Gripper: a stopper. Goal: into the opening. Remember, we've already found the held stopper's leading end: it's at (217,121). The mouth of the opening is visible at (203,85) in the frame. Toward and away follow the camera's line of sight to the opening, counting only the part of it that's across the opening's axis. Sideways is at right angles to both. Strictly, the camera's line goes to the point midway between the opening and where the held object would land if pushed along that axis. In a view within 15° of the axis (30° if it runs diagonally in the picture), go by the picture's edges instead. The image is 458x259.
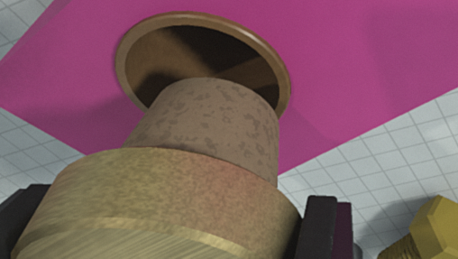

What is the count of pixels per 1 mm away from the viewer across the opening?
3.1
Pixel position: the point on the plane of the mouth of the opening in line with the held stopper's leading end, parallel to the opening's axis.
(222,108)
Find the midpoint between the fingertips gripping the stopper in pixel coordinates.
(186,221)
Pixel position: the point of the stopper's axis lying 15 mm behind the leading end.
(197,180)
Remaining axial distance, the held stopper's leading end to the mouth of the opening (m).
0.0041 m
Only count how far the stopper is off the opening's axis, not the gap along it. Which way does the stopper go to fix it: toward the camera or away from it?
Toward the camera, 5.5 mm.
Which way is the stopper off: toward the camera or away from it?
Away from the camera, 5.5 mm.
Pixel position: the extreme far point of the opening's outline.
(188,129)
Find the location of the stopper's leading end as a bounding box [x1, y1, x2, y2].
[154, 77, 278, 159]
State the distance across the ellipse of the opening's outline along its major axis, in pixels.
159
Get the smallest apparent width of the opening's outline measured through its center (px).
103
